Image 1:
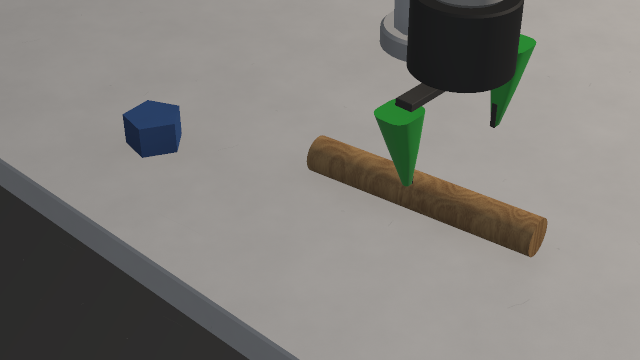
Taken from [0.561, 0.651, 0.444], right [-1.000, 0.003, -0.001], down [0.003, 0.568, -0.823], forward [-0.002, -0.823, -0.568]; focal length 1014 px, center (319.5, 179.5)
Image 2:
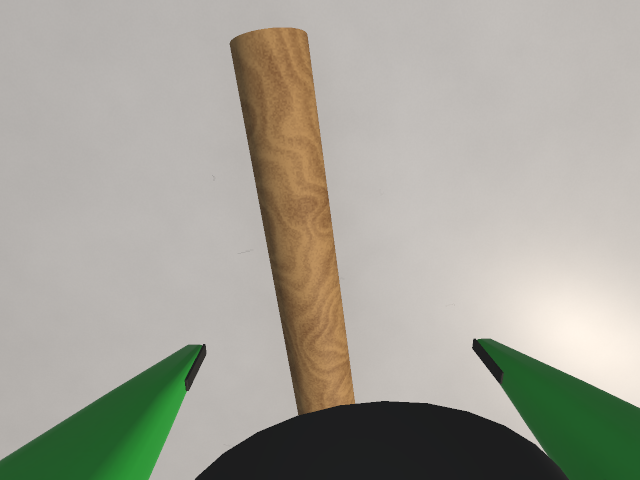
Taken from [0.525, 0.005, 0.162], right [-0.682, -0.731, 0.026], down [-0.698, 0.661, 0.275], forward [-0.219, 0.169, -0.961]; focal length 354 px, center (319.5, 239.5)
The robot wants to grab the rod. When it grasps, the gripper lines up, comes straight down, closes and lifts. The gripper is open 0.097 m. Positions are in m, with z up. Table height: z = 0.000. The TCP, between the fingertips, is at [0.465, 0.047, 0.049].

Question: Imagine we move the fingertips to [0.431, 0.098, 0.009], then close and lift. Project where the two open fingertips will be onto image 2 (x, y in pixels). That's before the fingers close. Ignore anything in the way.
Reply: [212, 405] and [399, 401]

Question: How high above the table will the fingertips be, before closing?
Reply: 0.009 m

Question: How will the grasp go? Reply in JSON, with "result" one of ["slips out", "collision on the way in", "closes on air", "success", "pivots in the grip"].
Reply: {"result": "success"}
